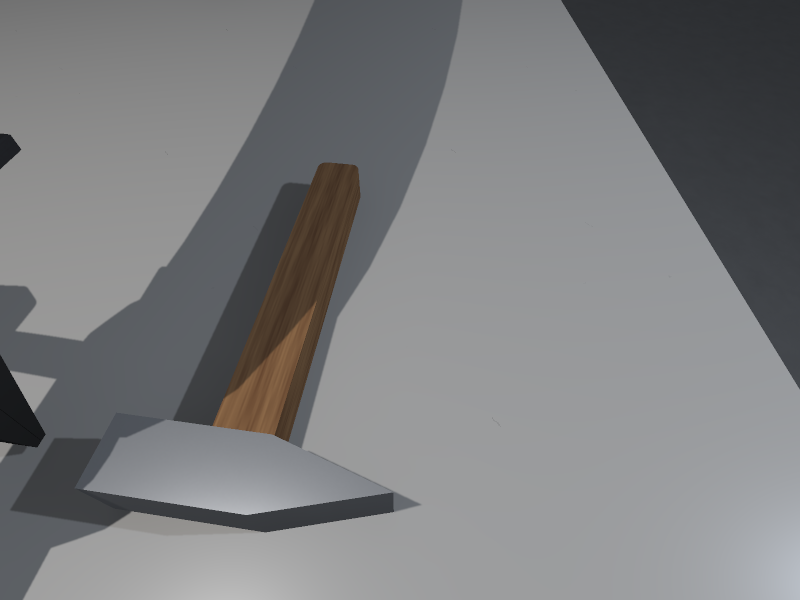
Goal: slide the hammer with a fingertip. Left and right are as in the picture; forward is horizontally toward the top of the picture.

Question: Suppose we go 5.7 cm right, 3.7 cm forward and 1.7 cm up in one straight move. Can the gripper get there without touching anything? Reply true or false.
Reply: true
